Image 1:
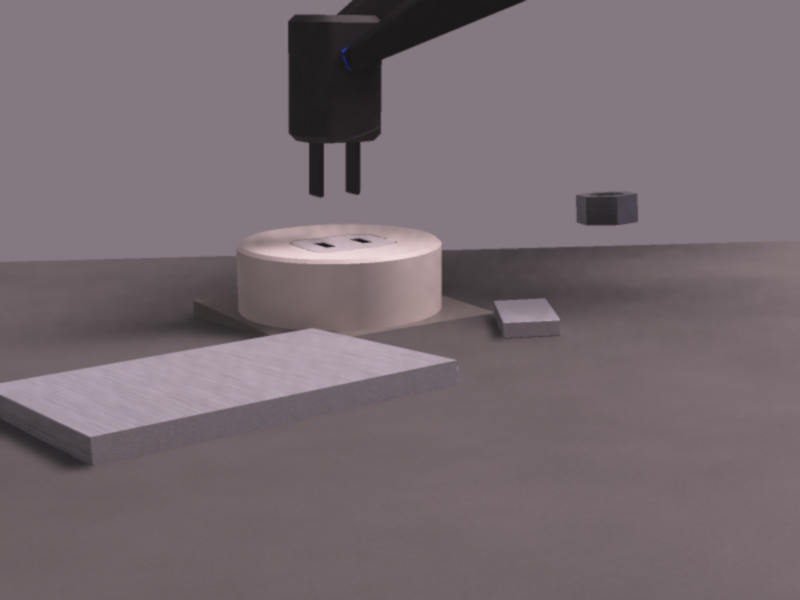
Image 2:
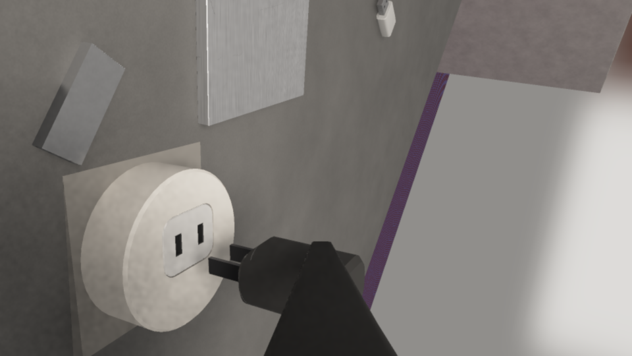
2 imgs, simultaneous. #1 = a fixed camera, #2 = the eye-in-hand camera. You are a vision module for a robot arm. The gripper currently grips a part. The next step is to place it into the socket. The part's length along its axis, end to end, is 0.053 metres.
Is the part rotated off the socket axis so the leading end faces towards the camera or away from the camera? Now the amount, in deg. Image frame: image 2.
away, 1.4 degrees
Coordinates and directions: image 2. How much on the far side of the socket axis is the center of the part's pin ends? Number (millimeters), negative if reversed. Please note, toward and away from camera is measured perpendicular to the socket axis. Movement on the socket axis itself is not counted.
2.2
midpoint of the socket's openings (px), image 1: [343, 242]
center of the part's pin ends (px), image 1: [334, 195]
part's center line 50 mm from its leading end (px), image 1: [335, 26]
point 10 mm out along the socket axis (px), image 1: [342, 210]
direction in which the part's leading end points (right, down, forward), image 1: [-0.01, 0.98, 0.22]
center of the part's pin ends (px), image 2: [220, 258]
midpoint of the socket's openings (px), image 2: [190, 239]
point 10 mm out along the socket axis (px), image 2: [211, 244]
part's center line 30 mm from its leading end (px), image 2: [289, 276]
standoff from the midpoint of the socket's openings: 14.0 mm
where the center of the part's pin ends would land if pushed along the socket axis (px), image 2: [190, 250]
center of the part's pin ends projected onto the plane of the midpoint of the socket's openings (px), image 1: [335, 240]
